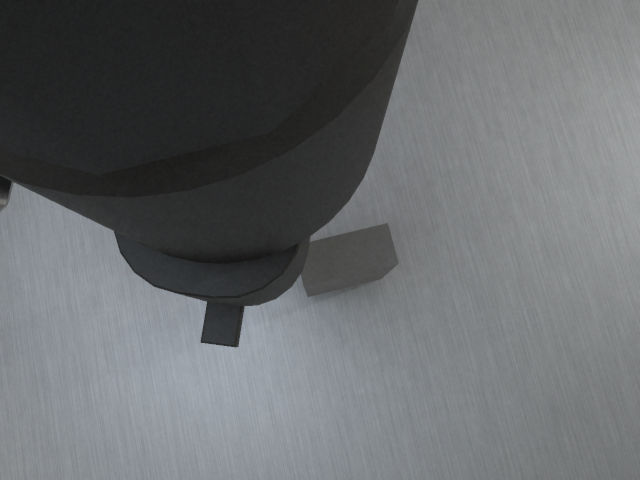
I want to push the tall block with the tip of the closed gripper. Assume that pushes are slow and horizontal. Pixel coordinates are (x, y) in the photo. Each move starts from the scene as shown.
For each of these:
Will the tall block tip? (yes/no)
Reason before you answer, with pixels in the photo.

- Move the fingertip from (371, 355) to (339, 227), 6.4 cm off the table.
Center of mass: (343, 264)
The push is 6.4 cm up, and the edge of the base is 1.0 cm past the center of mass.
Tipping takes table friction over about 0.2, and most tables have more.
Answer: yes

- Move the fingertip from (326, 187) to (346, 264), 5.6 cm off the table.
Center of mass: (343, 264)
The push is 5.6 cm up, and the edge of the base is 1.0 cm past the center of mass.
Tipping takes table friction over about 0.2, and most tables have more.
Answer: yes
